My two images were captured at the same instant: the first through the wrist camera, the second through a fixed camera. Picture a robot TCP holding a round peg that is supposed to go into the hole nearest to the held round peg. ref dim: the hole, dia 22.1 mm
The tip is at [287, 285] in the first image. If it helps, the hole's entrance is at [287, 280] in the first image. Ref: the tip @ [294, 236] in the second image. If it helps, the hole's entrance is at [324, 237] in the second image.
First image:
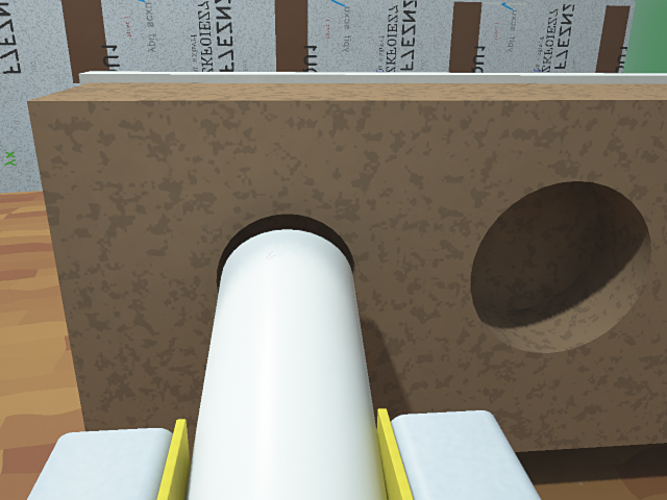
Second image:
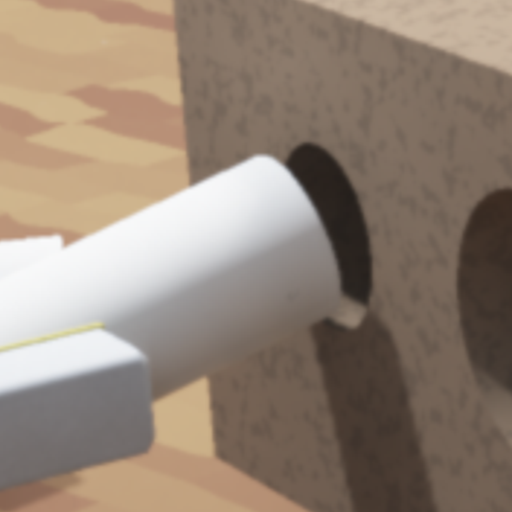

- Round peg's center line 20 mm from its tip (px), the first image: [287, 385]
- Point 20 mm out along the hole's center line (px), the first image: [290, 345]
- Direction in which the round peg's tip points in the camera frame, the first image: [-0.06, -0.56, 0.83]
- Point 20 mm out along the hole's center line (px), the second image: [169, 274]
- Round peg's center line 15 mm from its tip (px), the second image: [182, 291]
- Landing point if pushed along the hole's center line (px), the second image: [324, 229]
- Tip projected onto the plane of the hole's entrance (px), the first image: [287, 275]
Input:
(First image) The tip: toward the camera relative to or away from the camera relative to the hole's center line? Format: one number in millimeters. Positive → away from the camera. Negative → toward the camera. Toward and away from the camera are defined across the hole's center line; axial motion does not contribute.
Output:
-0.9
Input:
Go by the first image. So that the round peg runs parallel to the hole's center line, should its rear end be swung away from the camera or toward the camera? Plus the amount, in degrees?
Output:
13° toward
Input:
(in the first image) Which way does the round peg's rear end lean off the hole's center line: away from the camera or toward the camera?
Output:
Away
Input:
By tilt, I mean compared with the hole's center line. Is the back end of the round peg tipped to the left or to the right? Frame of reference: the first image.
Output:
left
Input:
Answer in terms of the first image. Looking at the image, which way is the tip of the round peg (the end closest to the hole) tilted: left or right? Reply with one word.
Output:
right
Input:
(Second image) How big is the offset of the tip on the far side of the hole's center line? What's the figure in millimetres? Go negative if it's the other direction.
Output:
-0.3
